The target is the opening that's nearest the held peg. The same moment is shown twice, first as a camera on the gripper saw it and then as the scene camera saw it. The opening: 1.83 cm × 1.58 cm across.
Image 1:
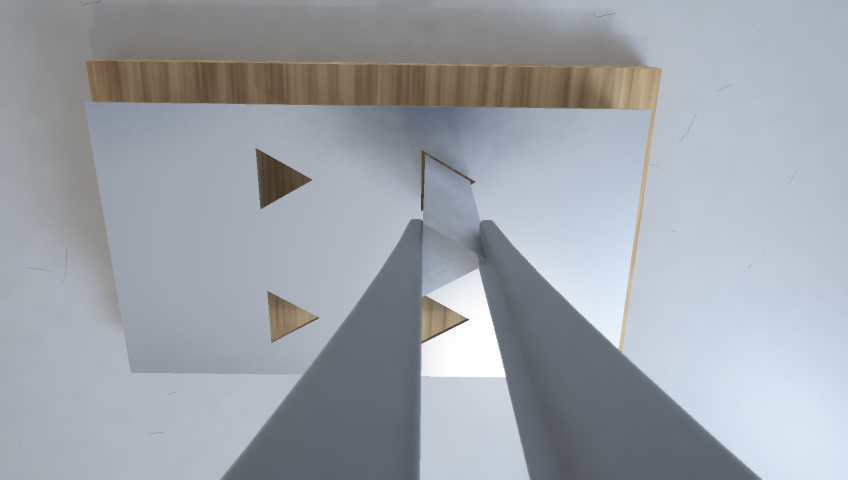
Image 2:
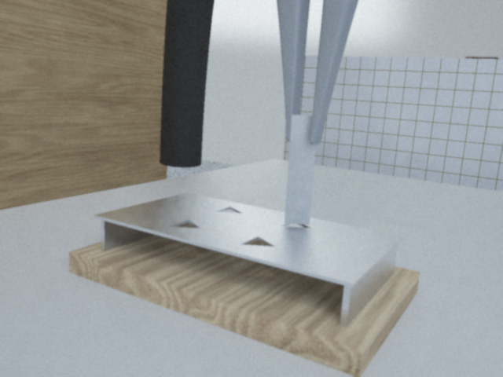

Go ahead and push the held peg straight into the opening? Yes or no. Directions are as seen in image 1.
Yes. It's lined up and straight, so push it straight in.
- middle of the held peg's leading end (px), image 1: (439, 180)
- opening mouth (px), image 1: (439, 181)
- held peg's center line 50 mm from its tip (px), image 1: (443, 238)
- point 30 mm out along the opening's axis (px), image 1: (442, 211)
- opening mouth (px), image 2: (295, 224)
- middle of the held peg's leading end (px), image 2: (296, 222)
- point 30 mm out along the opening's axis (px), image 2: (299, 175)
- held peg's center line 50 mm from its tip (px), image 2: (302, 138)
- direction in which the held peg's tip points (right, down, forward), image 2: [-0.05, 0.98, 0.20]
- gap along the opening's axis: 1 mm
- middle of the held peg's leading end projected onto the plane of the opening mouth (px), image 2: (296, 224)
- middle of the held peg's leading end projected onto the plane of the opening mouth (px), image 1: (439, 179)
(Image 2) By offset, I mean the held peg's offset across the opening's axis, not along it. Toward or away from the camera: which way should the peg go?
Toward the camera
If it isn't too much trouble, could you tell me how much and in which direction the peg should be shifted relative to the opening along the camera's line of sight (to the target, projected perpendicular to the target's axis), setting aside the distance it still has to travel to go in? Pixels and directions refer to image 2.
1 mm toward the camera
